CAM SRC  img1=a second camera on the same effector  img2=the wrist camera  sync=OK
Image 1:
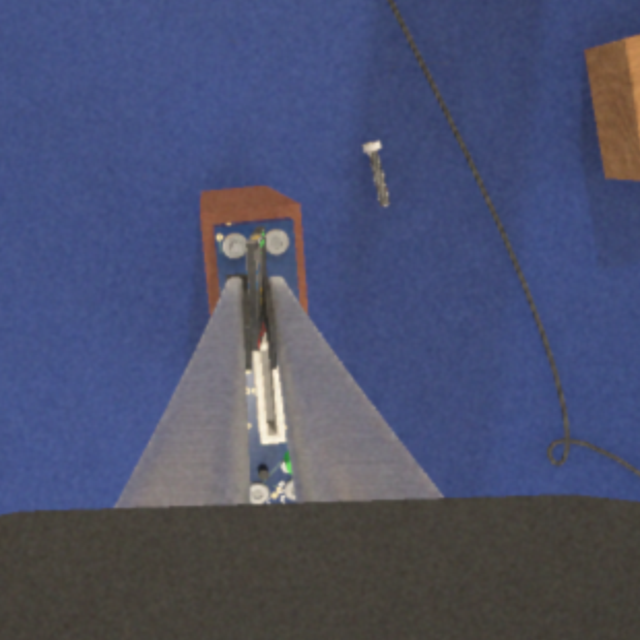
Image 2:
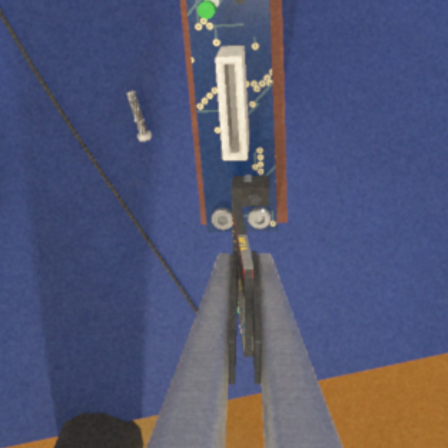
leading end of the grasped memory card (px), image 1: (262, 272)
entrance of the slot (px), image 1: (269, 393)
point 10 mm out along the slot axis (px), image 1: (272, 405)
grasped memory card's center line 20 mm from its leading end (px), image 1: (257, 287)
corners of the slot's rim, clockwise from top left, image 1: (260, 350), (270, 349), (278, 435), (268, 436)
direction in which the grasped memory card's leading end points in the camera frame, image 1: [0.11, -0.22, 0.97]
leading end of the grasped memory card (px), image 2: (236, 237)
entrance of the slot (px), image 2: (231, 110)
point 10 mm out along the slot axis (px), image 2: (229, 123)
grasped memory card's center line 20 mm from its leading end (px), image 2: (243, 281)
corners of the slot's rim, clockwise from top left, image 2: (223, 64), (234, 64), (239, 153), (229, 153)
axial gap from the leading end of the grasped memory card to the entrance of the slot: 6.4 mm
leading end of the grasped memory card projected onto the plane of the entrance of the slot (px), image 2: (237, 225)
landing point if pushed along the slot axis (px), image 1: (261, 269)

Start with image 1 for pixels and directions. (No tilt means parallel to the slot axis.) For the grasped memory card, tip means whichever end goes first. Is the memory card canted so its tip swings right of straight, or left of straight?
Right

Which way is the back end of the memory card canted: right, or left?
It's canted left.

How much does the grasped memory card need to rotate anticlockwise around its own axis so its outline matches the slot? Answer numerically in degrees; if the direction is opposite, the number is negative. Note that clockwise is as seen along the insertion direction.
+2.9

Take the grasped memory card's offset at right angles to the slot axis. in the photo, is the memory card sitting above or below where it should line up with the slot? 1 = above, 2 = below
1

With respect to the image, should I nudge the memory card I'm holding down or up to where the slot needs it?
down

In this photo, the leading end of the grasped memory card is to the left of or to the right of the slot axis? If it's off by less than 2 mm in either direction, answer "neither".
left

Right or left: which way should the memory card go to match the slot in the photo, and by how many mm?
Right, 2.7 mm
